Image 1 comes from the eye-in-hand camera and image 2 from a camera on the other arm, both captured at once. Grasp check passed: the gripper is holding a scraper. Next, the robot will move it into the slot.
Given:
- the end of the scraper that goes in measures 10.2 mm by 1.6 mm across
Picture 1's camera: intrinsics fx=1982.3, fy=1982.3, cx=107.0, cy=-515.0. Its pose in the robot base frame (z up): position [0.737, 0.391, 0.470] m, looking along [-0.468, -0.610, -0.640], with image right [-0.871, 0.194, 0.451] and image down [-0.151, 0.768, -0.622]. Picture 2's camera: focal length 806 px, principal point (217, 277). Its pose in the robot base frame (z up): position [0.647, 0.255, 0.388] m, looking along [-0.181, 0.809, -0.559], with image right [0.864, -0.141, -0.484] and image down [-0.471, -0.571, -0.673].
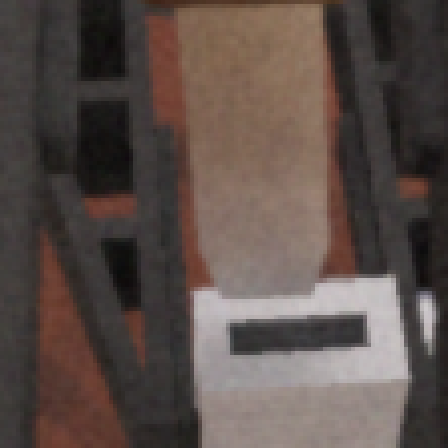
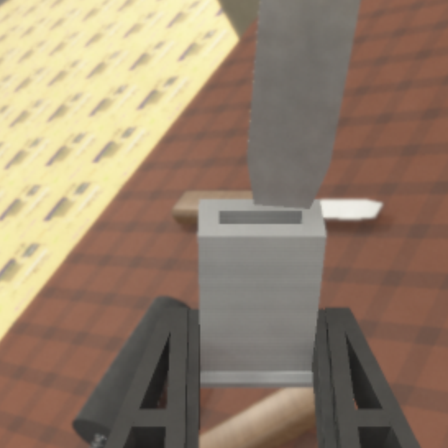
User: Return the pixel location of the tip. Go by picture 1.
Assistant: (266, 293)
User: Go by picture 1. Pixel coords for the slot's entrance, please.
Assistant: (299, 333)
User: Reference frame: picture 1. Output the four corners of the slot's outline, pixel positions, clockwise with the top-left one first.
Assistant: (227, 321), (366, 311), (370, 346), (231, 356)
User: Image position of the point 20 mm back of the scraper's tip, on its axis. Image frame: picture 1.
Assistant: (257, 151)
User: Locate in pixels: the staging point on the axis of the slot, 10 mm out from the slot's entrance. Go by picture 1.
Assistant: (303, 284)
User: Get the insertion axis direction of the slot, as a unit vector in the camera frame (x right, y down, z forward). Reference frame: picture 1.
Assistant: [0.04, 0.69, 0.72]
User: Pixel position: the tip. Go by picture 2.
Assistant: (282, 204)
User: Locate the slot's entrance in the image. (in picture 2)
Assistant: (260, 217)
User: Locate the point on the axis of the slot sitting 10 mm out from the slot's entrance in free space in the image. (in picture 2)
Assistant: (263, 154)
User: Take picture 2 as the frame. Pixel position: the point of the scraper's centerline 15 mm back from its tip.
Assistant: (294, 111)
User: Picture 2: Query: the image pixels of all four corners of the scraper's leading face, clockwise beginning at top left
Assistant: (254, 200), (309, 204), (309, 209), (254, 204)
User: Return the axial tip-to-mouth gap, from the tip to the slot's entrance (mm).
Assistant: 3.6
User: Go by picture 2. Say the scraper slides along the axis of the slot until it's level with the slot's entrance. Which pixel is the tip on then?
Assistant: (280, 226)
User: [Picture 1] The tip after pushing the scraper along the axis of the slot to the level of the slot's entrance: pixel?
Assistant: (265, 310)
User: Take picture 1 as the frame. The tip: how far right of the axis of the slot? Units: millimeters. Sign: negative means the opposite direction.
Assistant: -2.9
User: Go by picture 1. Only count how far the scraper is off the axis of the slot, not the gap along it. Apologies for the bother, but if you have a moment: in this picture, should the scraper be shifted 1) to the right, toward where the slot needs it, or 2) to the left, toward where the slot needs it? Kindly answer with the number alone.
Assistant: 1
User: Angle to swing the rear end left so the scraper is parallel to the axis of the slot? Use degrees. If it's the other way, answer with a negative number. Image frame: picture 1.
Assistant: -4
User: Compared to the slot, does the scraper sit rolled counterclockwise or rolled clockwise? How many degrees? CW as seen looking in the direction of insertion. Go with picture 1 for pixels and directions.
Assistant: 4° clockwise
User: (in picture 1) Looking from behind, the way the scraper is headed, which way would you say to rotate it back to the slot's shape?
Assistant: Counterclockwise.
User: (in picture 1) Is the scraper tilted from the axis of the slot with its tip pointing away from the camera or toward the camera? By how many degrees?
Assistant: 8° toward
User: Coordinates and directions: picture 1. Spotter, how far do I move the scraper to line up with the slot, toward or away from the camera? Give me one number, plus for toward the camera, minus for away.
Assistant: +1.6 mm
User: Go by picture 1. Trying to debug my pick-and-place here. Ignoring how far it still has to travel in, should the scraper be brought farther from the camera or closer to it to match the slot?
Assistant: Closer
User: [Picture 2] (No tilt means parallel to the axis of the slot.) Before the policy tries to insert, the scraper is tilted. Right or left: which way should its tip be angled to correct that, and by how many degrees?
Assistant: Right, 3 degrees
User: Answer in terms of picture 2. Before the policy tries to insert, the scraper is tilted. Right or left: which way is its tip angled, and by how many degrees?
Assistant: Left, 3 degrees
